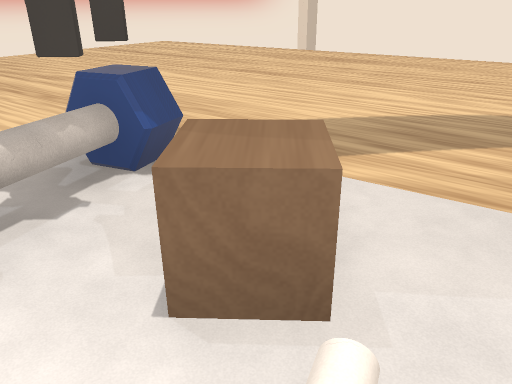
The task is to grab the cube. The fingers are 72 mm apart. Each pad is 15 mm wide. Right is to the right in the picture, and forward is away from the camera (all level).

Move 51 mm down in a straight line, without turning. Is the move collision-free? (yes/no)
no
